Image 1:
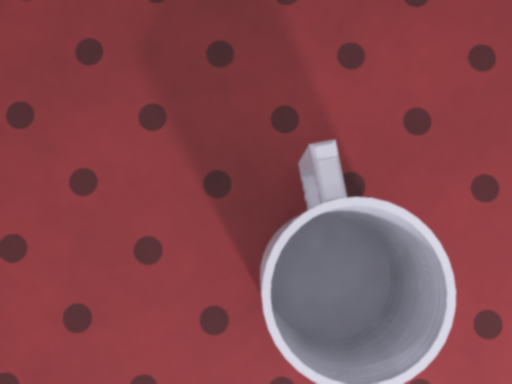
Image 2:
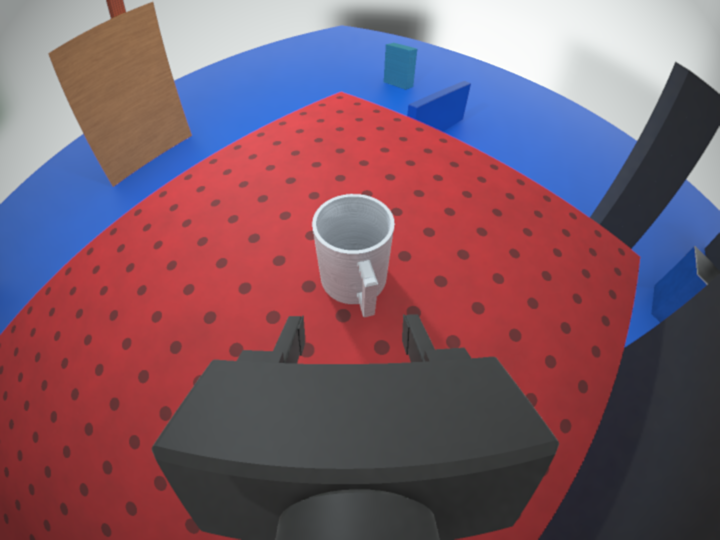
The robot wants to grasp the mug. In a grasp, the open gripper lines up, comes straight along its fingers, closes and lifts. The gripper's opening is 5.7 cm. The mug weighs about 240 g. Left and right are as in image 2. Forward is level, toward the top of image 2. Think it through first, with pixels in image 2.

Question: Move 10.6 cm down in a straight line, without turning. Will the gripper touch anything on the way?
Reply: Path of the gripper's tip: (353, 328) to (354, 376)
Height above the table: 15.4 cm to 4.9 cm
Nothing is in the way.
Answer: No
